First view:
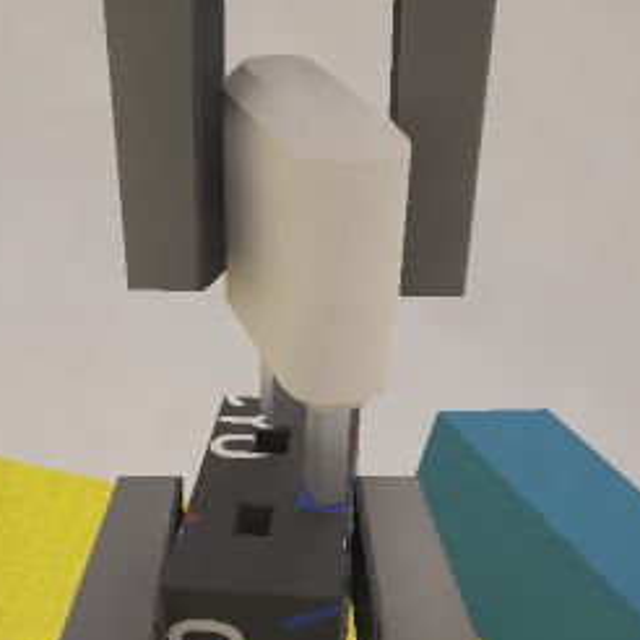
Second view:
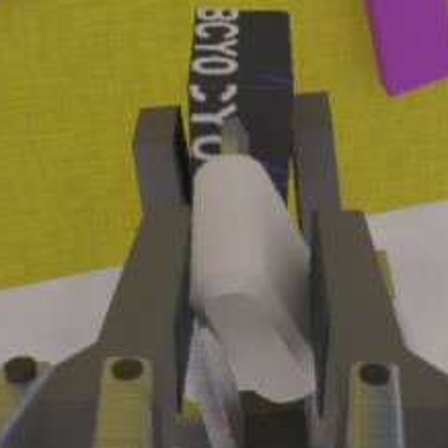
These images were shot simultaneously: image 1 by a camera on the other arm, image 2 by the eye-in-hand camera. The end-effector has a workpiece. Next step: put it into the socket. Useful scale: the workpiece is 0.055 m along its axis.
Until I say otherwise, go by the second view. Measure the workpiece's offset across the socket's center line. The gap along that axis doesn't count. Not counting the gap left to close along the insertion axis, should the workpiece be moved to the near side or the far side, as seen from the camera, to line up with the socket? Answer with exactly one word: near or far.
far
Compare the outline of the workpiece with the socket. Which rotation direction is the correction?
Clockwise
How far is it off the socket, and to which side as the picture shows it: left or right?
5 mm to the right
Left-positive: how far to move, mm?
5 mm
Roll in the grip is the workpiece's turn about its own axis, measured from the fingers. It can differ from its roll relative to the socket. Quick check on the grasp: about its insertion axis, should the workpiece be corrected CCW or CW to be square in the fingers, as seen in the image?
CW
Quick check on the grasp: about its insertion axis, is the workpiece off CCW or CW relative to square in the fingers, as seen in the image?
CCW
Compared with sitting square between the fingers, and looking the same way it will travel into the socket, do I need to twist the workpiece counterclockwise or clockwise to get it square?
clockwise
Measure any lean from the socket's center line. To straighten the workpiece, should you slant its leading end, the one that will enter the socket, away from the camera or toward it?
away
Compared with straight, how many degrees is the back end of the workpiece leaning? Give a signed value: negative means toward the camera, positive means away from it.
+2°
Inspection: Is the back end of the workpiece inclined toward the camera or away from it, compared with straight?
The back end is inclined 2° away from the camera.
